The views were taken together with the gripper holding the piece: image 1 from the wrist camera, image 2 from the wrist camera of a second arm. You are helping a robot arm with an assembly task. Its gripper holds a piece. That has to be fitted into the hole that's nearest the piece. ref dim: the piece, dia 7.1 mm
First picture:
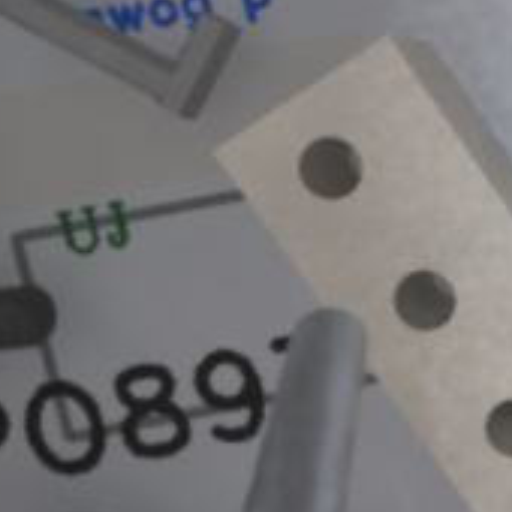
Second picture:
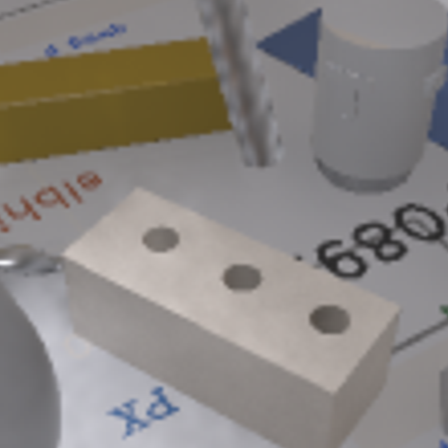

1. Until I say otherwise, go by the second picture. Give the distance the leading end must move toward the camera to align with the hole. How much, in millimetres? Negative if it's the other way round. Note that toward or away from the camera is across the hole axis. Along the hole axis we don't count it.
-1.1
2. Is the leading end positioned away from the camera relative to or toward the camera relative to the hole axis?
toward
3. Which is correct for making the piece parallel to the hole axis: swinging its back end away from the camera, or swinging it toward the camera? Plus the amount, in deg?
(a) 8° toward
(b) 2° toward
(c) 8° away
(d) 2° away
a
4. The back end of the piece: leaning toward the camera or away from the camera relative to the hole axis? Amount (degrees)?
8° away
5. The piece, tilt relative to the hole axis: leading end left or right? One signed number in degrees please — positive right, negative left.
16
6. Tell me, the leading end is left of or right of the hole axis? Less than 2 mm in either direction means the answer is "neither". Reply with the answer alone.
right
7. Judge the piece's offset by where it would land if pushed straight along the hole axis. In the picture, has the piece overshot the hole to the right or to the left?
It has overshot to the right.
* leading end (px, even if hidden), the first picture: [330, 338]
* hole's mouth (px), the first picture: [424, 300]
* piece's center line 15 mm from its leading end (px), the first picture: [314, 418]
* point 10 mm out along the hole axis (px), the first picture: [405, 318]
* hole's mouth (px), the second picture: [242, 277]
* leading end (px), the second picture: [263, 159]
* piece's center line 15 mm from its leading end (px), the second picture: [241, 79]
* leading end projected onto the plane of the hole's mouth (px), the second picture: [258, 282]
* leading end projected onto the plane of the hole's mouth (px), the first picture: [404, 282]
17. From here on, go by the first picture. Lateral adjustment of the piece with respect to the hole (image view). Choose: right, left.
Right
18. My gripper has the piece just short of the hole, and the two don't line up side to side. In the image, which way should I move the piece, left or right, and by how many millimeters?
Right, 2.4 mm
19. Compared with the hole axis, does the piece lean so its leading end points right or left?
left
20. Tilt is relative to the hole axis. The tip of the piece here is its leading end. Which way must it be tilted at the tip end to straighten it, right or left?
right
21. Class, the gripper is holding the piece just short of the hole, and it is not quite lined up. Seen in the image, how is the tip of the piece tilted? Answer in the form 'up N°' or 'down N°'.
up 14°
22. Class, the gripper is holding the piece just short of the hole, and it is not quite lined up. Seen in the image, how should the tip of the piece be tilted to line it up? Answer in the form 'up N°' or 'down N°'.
down 14°
